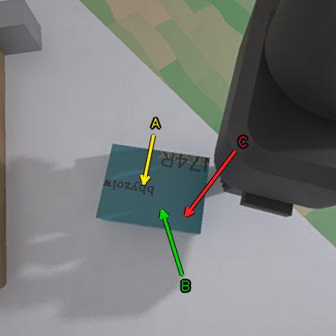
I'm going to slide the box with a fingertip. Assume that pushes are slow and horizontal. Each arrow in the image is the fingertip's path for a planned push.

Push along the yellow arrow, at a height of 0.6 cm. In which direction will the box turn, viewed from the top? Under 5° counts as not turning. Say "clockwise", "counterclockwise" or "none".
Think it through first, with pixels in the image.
The push goes from (153, 135) to (143, 183).
In the image, it goes mostly down.
The center of mass is at (155, 189).
The push's line passes left of the center of mass.
Pushing down, left of the center of mass, turns it counterclockwise.
Answer: counterclockwise
